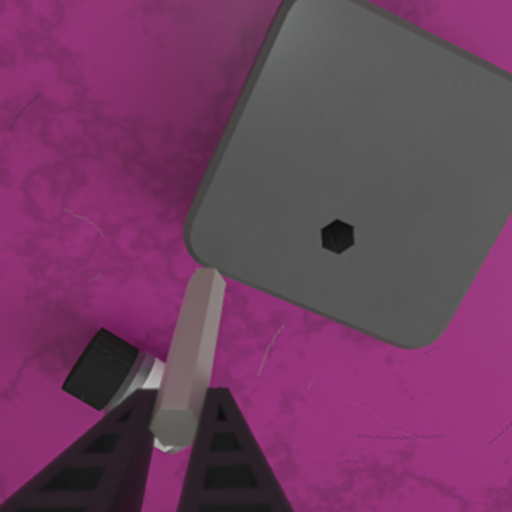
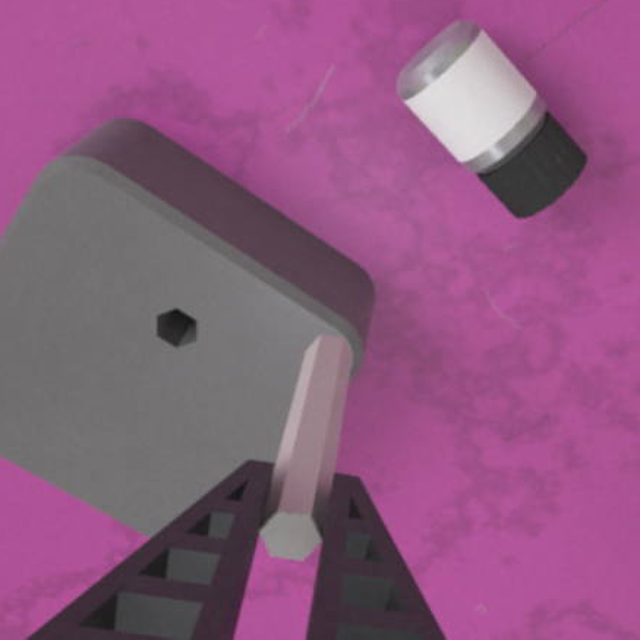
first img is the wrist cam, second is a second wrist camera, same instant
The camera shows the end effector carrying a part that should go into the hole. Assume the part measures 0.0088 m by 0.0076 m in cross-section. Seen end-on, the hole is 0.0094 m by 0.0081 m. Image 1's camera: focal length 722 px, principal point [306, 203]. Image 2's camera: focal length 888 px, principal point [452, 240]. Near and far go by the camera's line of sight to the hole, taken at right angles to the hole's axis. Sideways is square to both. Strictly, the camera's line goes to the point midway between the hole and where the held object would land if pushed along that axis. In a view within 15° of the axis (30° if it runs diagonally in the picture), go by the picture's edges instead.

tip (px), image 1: [206, 282]
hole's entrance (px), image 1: [337, 236]
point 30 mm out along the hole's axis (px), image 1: [353, 282]
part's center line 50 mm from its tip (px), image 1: [177, 415]
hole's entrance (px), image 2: [176, 328]
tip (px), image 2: [329, 353]
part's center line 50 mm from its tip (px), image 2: [293, 520]
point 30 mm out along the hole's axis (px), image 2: [123, 415]
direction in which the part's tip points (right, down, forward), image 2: [-0.03, -0.34, 0.94]
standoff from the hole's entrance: 10 mm
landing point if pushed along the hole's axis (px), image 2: [336, 326]
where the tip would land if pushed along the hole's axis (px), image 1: [209, 267]
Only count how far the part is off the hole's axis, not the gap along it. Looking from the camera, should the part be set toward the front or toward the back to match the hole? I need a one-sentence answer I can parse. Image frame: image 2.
It should be set toward the back.
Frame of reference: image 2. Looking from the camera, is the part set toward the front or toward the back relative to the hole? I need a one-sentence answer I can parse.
It is set toward the front.
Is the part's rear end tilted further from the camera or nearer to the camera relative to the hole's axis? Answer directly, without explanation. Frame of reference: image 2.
nearer
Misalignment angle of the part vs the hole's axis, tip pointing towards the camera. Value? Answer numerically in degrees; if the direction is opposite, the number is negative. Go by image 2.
-5
